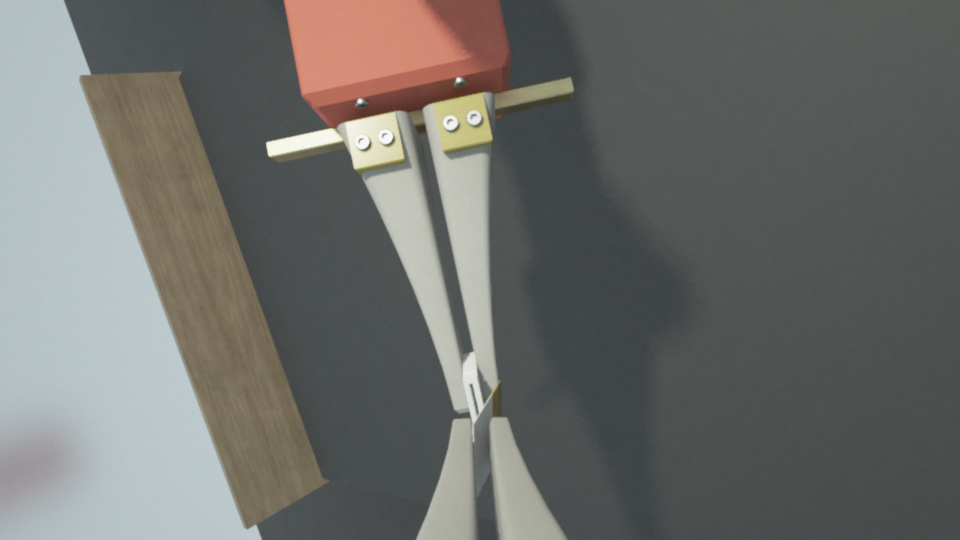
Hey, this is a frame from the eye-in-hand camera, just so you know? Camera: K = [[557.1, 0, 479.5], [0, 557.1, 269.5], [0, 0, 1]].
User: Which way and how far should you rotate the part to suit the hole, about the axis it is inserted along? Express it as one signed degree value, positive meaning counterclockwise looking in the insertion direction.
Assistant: +11°
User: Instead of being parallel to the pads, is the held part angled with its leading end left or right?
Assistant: Right
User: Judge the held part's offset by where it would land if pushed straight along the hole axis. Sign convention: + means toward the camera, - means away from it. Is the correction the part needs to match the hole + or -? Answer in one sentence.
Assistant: The correction is -.
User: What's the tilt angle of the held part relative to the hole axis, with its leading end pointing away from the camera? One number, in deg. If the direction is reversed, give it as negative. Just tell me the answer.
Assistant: 0
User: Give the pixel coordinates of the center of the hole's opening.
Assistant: [479, 419]
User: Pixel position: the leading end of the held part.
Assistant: [500, 414]
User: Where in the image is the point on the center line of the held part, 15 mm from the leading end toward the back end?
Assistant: [487, 438]
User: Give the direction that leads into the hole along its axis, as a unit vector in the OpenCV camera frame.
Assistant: [-0.03, -0.24, 0.97]
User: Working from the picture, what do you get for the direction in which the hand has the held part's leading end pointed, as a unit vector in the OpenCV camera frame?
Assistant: [0.31, -0.26, 0.92]
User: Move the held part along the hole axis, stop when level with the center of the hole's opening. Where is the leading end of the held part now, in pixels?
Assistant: [500, 412]
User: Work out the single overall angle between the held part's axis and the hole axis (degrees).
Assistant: 20
